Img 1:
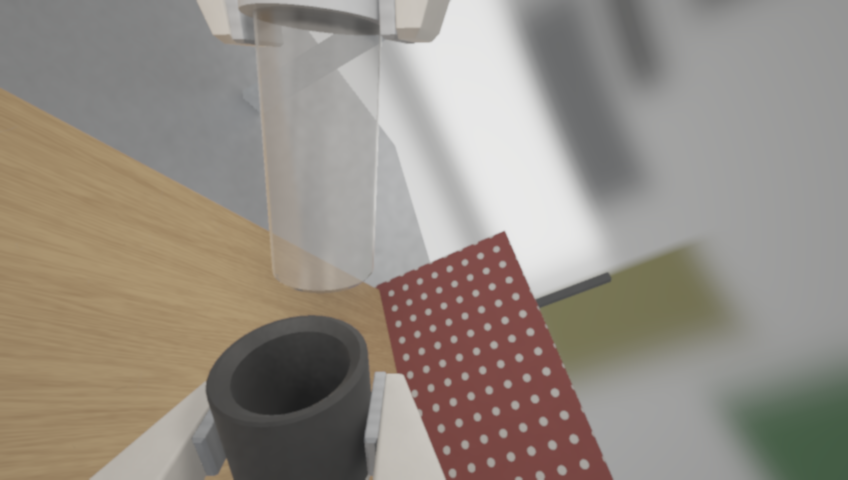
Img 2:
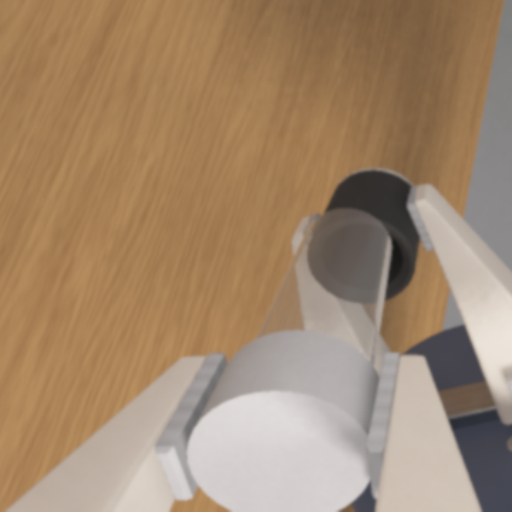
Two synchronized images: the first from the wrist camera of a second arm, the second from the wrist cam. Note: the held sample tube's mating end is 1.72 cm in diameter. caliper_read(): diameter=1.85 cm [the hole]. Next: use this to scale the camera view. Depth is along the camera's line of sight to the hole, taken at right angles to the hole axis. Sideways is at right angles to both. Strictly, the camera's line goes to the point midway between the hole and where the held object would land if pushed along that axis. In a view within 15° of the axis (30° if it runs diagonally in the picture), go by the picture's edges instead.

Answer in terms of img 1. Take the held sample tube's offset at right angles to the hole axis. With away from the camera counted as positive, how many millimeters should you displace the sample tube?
-9.0 mm
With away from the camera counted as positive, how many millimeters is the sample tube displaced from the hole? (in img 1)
9.0 mm
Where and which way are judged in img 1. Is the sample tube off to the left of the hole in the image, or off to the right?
It's off to the right.
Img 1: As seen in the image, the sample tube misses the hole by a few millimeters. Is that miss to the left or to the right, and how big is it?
To the right, 7.5 mm
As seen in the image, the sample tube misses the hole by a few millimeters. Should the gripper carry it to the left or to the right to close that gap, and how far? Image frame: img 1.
To the left, 7.5 mm
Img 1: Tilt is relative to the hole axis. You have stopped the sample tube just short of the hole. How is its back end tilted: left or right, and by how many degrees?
Right, 5°
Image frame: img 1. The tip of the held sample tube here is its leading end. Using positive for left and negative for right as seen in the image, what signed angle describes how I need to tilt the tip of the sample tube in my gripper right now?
-5°
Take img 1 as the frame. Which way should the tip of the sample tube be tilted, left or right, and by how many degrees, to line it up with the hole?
Right, 5 degrees
